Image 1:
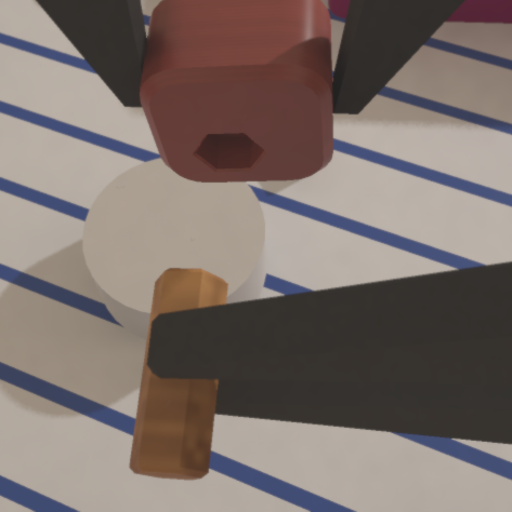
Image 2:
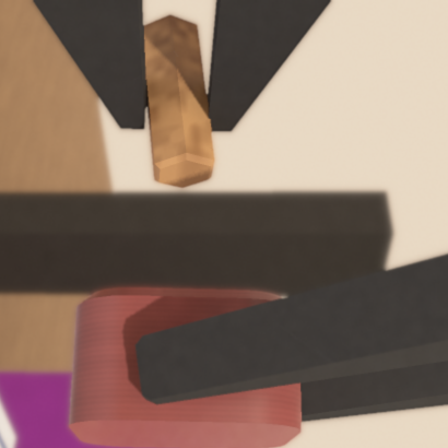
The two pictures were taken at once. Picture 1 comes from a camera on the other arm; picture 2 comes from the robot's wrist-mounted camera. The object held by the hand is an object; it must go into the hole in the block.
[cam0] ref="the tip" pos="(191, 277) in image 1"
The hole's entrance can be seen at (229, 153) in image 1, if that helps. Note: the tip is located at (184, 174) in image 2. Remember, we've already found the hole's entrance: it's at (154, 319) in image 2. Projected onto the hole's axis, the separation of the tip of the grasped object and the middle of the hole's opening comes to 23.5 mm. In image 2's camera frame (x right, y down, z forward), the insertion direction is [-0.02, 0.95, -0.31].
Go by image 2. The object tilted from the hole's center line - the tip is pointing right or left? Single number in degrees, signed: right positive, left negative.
+7
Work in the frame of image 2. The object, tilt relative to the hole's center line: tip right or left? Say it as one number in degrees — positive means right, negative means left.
+7
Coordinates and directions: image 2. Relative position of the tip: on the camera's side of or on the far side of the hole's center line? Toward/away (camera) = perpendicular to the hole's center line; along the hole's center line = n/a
far side
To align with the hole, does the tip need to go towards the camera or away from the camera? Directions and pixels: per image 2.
towards
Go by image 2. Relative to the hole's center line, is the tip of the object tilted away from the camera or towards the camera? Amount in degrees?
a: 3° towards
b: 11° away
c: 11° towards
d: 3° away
a
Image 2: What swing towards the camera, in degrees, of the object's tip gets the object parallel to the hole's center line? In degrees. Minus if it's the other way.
-3
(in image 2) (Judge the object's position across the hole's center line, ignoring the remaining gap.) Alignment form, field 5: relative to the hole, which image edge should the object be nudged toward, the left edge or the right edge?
Left edge
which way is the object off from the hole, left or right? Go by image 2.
right
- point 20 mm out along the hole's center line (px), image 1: (222, 267)
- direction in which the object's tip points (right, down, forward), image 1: [0.08, -0.92, 0.37]
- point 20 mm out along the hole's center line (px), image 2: (158, 185)
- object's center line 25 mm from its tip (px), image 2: (169, 39)
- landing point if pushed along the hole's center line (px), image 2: (181, 326)
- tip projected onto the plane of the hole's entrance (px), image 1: (203, 139)
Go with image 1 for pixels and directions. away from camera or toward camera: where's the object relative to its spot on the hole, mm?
toward camera, 3.0 mm
